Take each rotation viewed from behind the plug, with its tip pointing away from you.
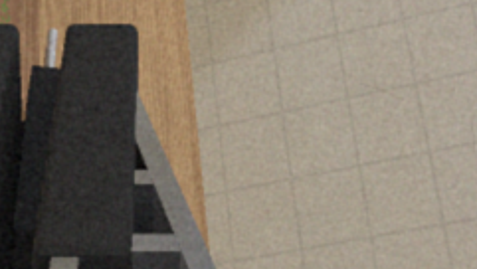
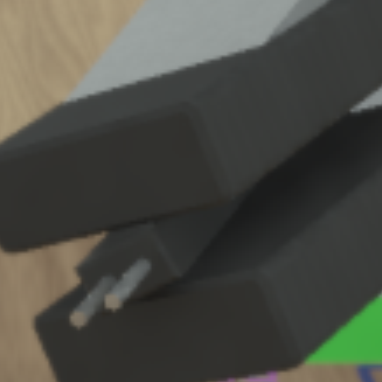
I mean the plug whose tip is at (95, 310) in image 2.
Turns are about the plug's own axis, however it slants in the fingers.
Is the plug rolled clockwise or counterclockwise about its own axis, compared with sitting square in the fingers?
clockwise
